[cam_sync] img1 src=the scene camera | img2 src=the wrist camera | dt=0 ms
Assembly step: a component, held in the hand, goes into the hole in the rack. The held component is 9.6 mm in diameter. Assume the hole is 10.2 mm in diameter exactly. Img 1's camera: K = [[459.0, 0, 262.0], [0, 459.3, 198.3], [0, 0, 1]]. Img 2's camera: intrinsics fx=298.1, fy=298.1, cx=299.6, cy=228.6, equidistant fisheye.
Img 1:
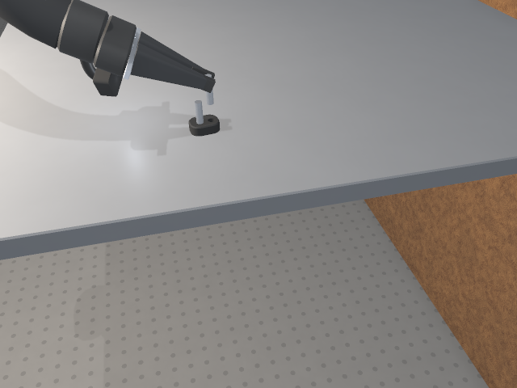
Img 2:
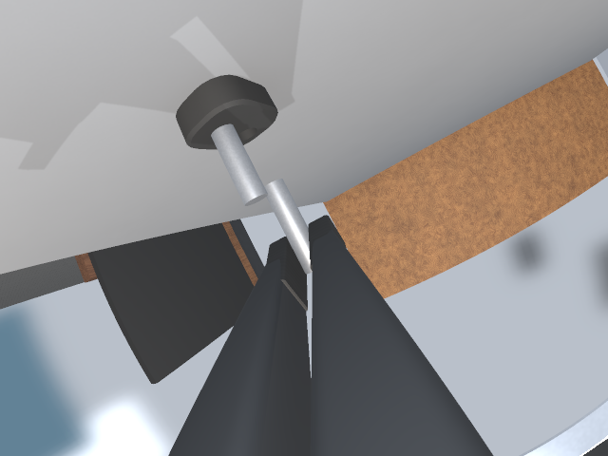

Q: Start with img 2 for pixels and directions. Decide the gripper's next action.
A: It's lined up and straight, so guide it straight in.
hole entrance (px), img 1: (211, 120)
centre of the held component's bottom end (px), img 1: (210, 103)
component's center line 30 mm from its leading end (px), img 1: (208, 82)
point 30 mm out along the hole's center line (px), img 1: (209, 100)
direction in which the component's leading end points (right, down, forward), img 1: [0.00, 0.77, 0.64]
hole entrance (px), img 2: (246, 134)
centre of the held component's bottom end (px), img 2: (272, 184)
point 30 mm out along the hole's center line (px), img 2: (277, 194)
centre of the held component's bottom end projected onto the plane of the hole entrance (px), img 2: (246, 134)
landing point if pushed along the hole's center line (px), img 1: (211, 120)
